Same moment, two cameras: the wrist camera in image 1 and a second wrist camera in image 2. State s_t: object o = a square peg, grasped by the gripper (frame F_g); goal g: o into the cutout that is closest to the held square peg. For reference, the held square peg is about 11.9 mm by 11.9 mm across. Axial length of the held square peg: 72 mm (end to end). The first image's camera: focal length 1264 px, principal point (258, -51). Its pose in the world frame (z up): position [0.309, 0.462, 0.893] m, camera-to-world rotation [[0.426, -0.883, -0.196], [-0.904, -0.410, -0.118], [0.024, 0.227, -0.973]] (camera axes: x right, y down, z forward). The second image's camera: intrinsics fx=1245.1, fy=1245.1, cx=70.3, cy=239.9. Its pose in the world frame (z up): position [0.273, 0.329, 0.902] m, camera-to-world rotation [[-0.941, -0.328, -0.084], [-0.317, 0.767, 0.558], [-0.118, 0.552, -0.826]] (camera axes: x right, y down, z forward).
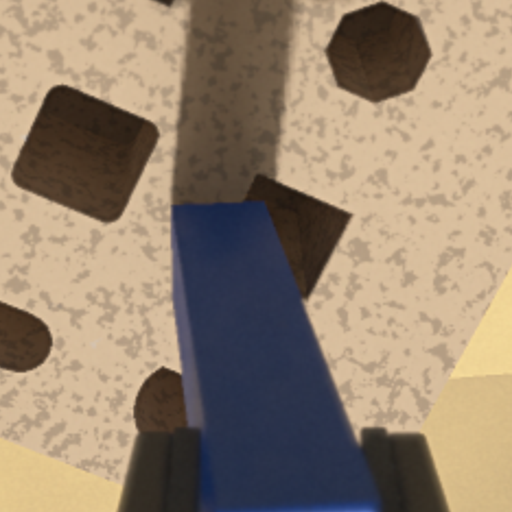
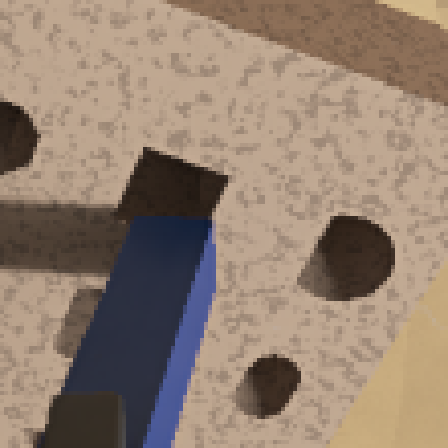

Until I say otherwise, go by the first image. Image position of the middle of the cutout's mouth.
(282, 238)

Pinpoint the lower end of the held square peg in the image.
(217, 246)

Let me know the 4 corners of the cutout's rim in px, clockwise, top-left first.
(257, 173), (353, 214), (307, 301), (213, 262)

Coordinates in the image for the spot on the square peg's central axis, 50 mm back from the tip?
(264, 439)

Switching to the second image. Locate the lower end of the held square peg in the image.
(176, 249)

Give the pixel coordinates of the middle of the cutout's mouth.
(170, 198)

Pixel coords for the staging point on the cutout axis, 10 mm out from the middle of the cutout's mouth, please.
(166, 235)

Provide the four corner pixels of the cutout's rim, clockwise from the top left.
(143, 146), (230, 177), (195, 247), (112, 218)

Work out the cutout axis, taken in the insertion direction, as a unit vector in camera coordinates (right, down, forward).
[0.12, -0.55, 0.83]

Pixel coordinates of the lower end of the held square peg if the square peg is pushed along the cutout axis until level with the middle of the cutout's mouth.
(177, 245)

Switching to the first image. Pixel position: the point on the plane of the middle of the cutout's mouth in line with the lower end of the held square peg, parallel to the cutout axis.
(217, 242)

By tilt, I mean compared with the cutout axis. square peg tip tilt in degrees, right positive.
-5.5

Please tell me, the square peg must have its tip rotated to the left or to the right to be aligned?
To the right.

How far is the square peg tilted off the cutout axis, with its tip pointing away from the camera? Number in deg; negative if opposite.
6.3

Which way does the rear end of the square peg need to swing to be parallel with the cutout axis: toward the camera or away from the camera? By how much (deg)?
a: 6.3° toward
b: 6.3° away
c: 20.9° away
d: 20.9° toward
b

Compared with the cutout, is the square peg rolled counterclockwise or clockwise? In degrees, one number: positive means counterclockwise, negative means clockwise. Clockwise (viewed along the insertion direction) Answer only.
24.8

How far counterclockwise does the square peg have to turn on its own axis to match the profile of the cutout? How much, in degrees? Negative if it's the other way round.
-24.8

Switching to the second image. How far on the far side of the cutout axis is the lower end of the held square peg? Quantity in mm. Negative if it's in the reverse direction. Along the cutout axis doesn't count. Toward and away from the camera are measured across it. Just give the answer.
8.3

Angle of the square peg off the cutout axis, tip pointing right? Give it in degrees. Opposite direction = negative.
7.2

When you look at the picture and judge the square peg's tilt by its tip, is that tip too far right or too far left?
The tip is too far right.
